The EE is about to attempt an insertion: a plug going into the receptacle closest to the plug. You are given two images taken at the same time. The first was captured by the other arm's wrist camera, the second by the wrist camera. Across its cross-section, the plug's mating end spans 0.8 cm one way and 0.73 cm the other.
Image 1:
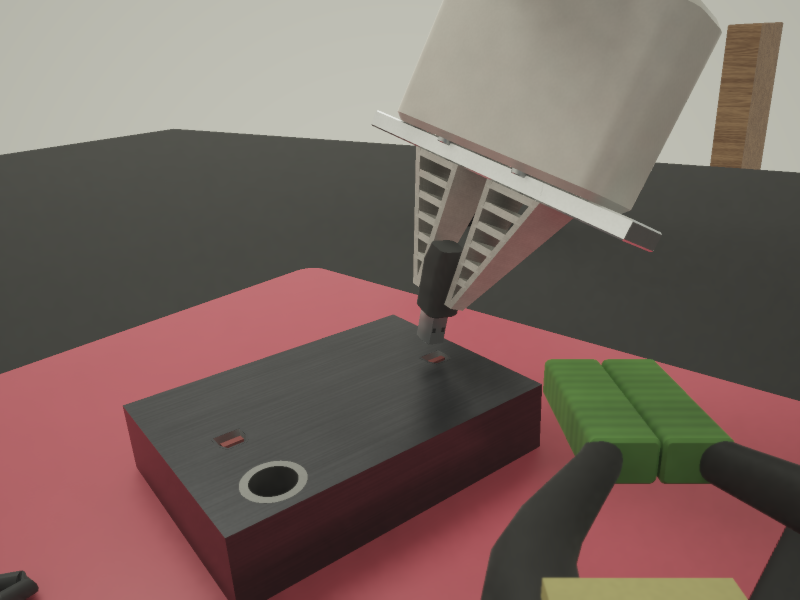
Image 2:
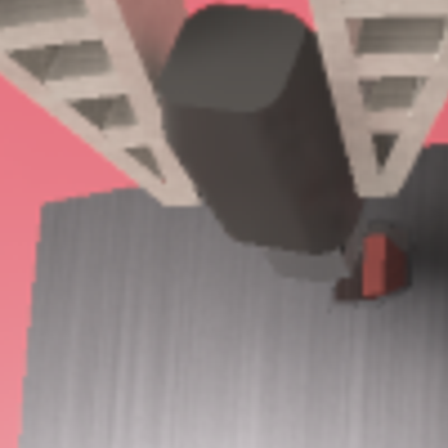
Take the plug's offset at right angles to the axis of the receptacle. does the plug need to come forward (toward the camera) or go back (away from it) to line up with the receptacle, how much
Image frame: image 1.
forward, 1.8 mm
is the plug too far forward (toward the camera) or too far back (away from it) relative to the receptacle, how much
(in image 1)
too far back, 1.8 mm
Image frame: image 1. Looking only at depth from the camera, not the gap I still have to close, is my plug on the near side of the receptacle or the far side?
It's on the far side.
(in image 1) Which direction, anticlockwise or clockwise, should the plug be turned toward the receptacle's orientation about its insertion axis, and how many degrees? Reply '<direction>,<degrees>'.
anticlockwise,12
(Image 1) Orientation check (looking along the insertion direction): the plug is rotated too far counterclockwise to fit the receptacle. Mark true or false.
False
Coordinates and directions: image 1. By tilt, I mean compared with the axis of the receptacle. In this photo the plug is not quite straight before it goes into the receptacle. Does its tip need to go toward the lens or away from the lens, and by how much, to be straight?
Toward the lens, 5°
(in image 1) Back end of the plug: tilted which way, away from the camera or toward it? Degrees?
Toward the camera, 5°
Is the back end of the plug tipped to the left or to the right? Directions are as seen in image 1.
right
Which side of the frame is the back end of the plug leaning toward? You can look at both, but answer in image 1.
Right
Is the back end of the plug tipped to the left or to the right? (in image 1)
right
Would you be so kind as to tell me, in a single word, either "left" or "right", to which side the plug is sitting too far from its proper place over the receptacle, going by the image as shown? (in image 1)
left
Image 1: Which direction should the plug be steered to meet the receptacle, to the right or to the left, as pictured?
It should be steered to the right.
